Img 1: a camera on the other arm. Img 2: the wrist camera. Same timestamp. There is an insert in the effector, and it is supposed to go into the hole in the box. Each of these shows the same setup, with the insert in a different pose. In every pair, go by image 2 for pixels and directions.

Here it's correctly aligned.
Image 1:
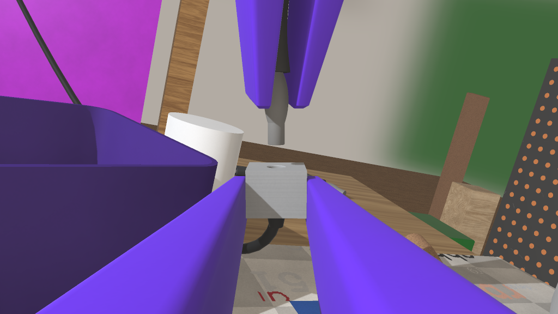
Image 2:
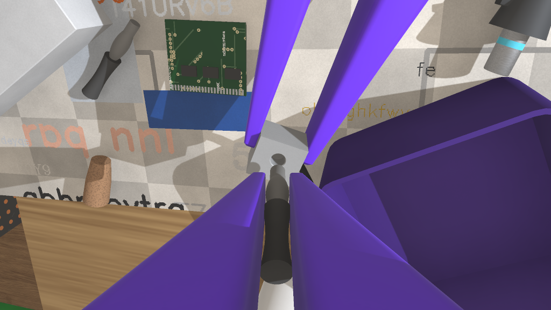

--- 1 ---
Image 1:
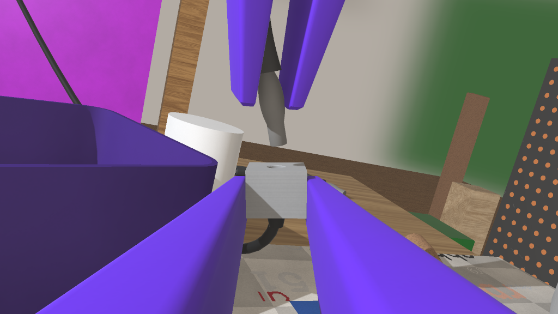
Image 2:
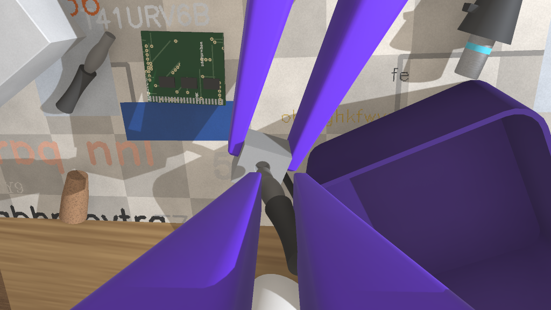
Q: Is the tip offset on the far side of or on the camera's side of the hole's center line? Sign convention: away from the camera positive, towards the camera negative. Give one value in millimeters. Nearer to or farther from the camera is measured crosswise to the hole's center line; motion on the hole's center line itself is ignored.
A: -2.8
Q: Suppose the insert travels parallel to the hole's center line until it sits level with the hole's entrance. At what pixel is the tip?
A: [262, 162]

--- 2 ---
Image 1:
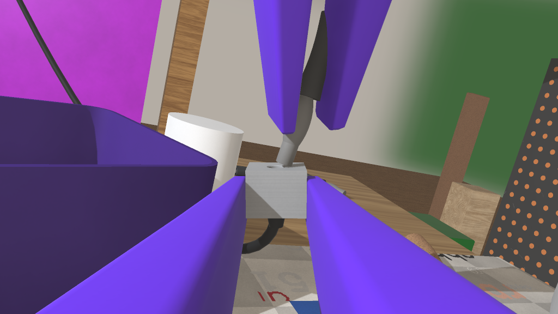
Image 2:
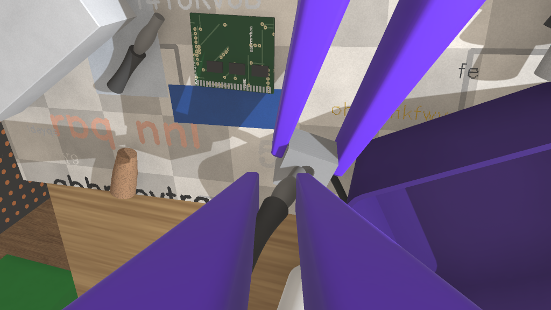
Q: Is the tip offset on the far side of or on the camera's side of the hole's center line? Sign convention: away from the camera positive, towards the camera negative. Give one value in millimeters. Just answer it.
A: -0.7
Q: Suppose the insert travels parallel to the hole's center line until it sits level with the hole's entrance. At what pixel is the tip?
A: [299, 171]

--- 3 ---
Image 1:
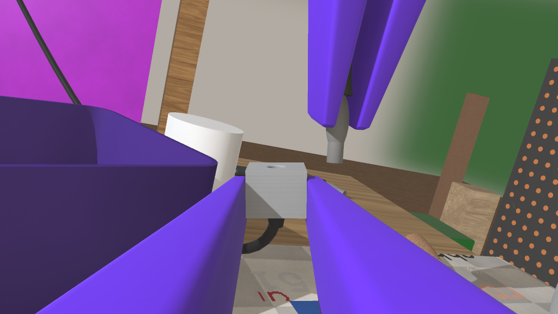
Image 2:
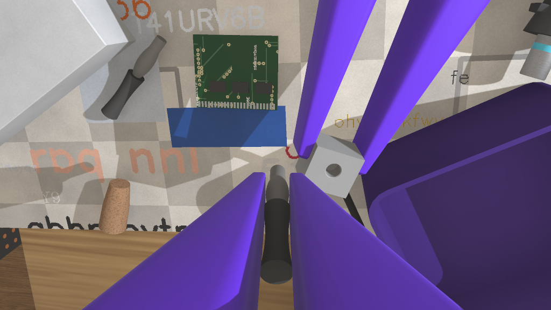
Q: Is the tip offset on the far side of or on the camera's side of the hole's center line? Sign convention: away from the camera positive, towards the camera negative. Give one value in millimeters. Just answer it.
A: -8.2
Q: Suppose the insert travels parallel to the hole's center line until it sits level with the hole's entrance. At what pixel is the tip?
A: [277, 170]

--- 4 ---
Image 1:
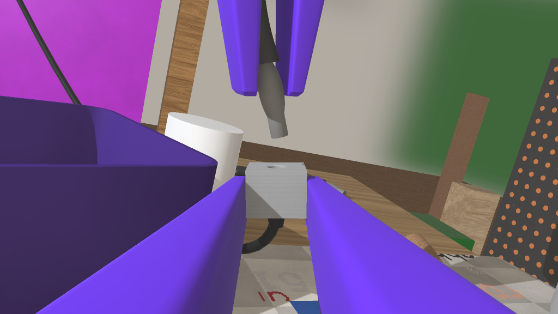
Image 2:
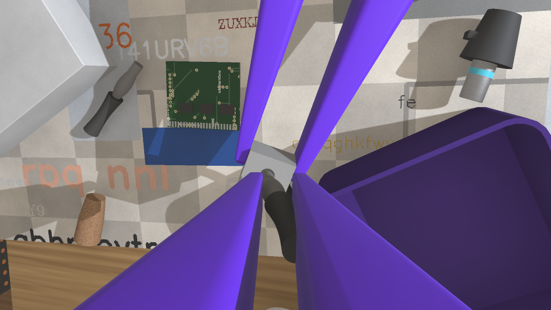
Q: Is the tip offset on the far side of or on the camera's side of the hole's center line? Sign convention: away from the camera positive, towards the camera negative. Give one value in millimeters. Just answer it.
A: -4.0
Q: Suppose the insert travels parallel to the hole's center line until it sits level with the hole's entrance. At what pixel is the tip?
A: [266, 167]

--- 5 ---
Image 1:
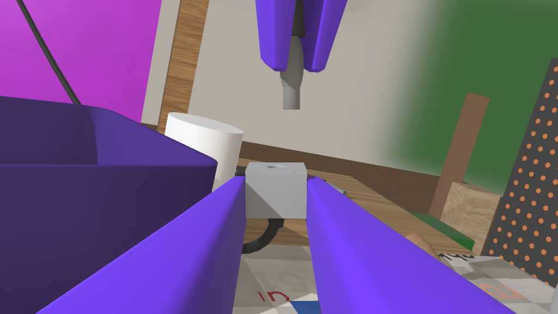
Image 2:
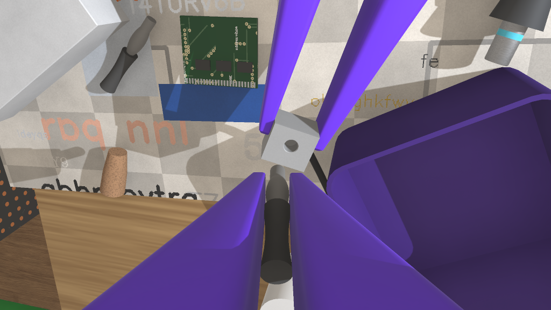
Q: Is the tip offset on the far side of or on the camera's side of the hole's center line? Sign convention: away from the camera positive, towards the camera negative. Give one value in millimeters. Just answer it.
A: -0.2
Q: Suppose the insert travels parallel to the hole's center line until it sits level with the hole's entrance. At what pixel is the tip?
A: [278, 146]
